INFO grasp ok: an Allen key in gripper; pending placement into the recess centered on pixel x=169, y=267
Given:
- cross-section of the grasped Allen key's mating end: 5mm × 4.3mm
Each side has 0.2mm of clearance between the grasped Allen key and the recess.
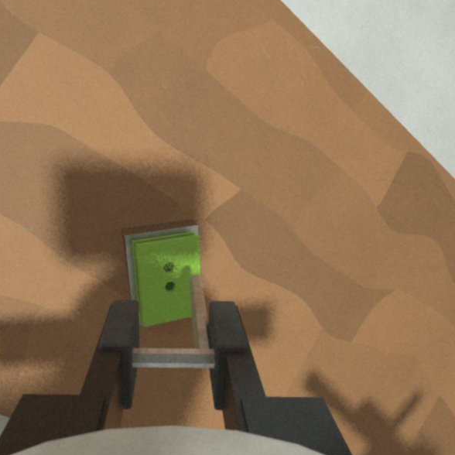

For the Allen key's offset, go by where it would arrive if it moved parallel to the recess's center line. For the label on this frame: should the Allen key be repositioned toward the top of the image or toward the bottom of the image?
Bottom

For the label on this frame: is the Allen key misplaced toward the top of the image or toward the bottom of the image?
Top

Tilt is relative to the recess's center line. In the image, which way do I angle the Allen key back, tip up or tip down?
Tip down

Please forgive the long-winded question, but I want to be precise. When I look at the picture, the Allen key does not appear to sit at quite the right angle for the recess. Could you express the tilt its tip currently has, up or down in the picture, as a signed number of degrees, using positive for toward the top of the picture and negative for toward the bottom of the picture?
+3°

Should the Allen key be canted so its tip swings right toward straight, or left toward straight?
Left

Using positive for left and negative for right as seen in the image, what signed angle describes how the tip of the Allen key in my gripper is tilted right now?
-21°
